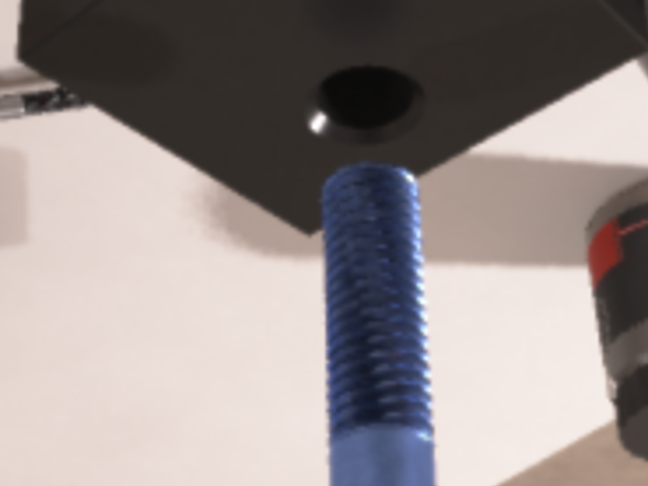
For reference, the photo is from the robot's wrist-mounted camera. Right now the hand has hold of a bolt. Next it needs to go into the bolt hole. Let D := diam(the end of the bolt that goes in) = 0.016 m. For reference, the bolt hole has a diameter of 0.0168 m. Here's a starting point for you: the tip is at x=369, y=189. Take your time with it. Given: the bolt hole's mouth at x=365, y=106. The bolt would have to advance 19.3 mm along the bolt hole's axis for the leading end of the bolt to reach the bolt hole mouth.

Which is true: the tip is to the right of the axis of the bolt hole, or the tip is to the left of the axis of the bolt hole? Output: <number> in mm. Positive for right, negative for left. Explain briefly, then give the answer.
Tip at x=369, y=189, bolt hole at x=365, y=106
Gap along the axis ≈ 19.3 mm
Pushed straight in, it lands at x=363, y=96
Its miss has a component of 1.1 px left
Scale that way ≈ 5.92 px/mm
Offset = 1.1 / 5.92 = 0.2 mm
Answer: -0.2
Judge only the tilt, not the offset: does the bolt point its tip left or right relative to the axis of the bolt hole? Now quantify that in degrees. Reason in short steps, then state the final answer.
Tip at x=369, y=189
50 mm back along its center line: x=382, y=466
If it were straight, that would be at x=388, y=468
The difference has a component of 6.1 px left
At about 6.9 px/mm, that's 6.1 / 6.9 = 0.9 mm
Its rear end leans asin(0.9 / 50) = 1° that way, so its tip points right
Answer: 1° right
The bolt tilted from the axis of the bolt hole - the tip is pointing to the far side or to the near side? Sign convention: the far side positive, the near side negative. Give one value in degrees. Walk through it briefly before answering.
If it were straight, the bolt would be seen about 54° from end-on
It's seen about 53° from end-on
Its rear end leans 54 - 53 = 1° to the near side, so its tip points to the far side
Answer: 1
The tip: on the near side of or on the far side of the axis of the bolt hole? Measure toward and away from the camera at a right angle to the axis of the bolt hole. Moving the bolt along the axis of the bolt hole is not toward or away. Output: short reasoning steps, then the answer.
Tip at x=369, y=189, bolt hole at x=365, y=106
Gap along the axis ≈ 19.3 mm
Pushed straight in, it lands at x=363, y=96
Its miss has a component of 10.0 px to the near side
Scale that way ≈ 3.87 px/mm
Offset = 10.0 / 3.87 = 2.6 mm
Answer: near side
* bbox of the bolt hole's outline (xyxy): [316, 73, 414, 138]
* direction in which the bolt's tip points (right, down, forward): [-0.04, -0.87, 0.49]
